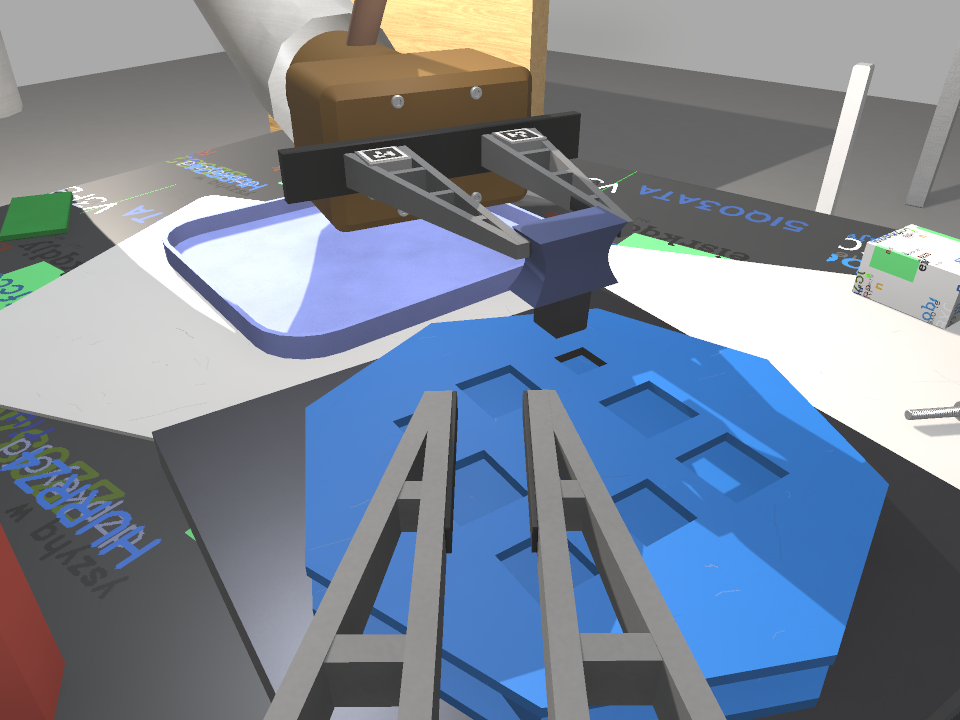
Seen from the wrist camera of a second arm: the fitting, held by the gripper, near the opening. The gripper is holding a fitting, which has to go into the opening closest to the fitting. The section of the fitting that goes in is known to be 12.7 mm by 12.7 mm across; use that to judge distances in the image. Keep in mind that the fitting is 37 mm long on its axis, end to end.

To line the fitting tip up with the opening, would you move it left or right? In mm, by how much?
Right, 8 mm
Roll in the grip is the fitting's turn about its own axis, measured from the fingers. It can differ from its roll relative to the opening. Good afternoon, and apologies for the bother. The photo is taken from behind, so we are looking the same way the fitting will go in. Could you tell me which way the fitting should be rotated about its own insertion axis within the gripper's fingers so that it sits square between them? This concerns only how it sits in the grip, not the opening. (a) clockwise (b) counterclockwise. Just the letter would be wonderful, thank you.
a
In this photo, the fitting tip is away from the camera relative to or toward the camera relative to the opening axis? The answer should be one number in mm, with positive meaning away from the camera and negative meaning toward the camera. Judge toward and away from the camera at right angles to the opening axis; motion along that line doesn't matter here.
1
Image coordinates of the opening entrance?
(580, 360)
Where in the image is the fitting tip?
(559, 325)
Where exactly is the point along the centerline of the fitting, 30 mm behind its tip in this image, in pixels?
(568, 244)
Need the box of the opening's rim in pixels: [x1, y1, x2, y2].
[553, 347, 607, 375]
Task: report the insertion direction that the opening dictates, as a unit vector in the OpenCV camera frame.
[-0.01, 0.84, 0.54]
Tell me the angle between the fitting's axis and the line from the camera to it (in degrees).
59 degrees
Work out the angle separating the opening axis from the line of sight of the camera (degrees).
58 degrees
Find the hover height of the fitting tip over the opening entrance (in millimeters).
13 mm
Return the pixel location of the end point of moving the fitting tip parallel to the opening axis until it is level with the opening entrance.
(557, 357)
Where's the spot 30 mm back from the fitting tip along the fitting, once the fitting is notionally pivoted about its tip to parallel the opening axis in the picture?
(565, 242)
